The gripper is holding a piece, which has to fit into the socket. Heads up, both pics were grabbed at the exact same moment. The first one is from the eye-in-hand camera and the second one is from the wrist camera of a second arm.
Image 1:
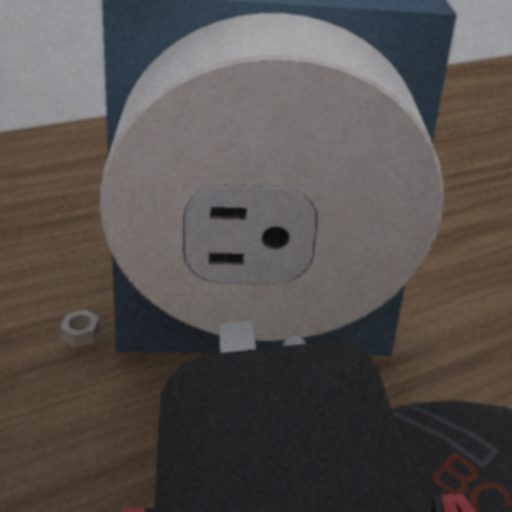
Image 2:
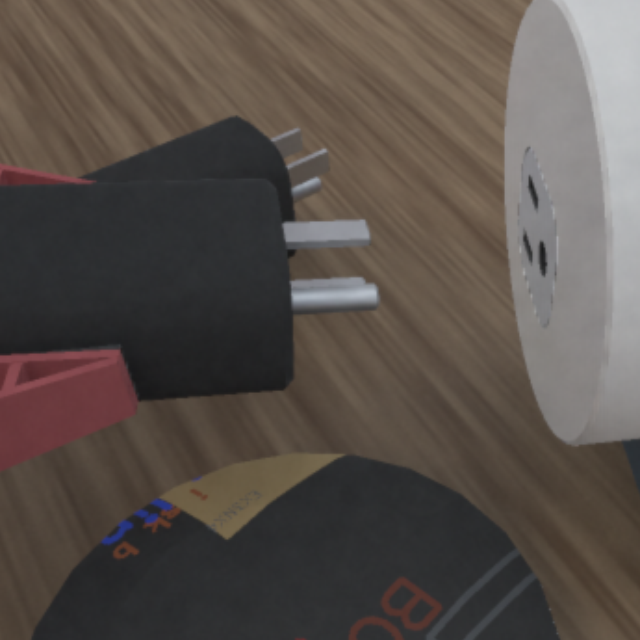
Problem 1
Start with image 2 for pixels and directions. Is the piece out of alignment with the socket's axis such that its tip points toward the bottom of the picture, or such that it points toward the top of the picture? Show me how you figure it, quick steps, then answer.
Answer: Tip at (372, 277)
50 mm back along its center line: (81, 292)
If it were straight, that would be at (88, 301)
The difference has a component of 9.8 px toward the top of the picture
At about 5.85 px/mm, that's 9.8 / 5.85 = 1.7 mm
Its rear end leans asin(1.7 / 50) = 2° that way, so its tip points toward the bottom of the picture
Final answer: Down
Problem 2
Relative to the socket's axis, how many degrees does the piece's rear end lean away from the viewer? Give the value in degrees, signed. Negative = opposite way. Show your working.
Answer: Tip at (372, 277)
50 mm back along its center line: (81, 292)
If it were straight, that would be at (88, 301)
The difference has a component of 8.7 px toward the viewer
At about 1.53 px/mm, that's 8.7 / 1.53 = 5.7 mm
Its rear end leans asin(5.7 / 50) = 7° that way, so its tip points away from the viewer
Final answer: -7
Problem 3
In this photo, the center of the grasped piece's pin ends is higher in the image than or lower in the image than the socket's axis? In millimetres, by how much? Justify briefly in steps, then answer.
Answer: Tip at (372, 277), socket at (535, 238)
Gap along the axis ≈ 30.8 mm
Pushed straight in, it lands at (537, 263)
Its miss has a component of 25.7 px toward the bottom of the picture
Scale that way ≈ 5.45 px/mm
Offset = 25.7 / 5.45 = 4.7 mm
Final answer: 4.7 mm lower
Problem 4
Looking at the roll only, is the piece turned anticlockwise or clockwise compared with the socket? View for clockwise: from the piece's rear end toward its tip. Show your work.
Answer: Across its tip, its midline runs from (370, 309) to (373, 244)
Matched to the socket, that would run from (370, 306) to (374, 247)
So it's rolled about 6° anticlockwise
Final answer: Anticlockwise
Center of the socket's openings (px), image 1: (249, 237)
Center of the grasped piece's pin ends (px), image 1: (264, 348)
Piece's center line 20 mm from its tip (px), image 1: (274, 424)
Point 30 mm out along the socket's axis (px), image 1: (250, 330)
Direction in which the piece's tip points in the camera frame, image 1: [-0.14, -0.39, 0.91]
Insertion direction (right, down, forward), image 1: [-0.07, -0.47, 0.88]
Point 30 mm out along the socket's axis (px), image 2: (374, 251)
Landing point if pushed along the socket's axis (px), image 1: (261, 250)
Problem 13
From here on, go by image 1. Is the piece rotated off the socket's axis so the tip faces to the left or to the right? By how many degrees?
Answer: 4° left
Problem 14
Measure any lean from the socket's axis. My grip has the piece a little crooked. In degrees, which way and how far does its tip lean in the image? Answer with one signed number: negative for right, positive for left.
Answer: 4°
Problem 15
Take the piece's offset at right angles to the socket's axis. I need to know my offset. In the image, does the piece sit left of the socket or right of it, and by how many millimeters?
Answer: Right of it, 2.6 mm
